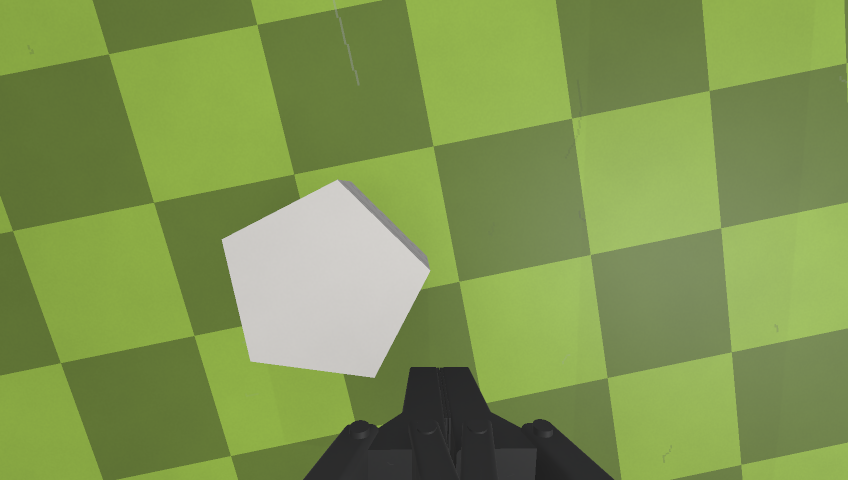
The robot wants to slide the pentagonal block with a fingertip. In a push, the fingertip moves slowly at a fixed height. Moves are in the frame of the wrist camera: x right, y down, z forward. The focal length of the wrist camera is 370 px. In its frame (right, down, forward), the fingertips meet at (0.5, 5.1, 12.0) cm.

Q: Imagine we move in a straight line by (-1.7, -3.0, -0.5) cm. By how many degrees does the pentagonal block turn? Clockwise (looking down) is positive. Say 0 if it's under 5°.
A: -14

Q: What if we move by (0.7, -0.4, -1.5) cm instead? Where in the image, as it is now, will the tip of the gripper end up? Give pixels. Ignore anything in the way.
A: (466, 403)

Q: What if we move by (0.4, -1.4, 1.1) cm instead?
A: (448, 343)
